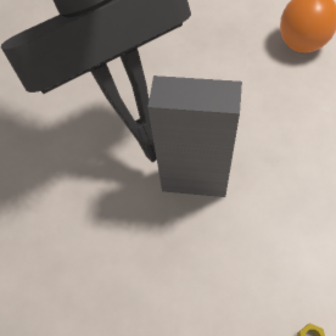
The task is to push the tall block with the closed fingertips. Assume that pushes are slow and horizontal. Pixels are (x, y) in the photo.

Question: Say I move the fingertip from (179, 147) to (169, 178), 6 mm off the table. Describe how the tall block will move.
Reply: It slides, and turns counterclockwise by about 30° (seen from above).
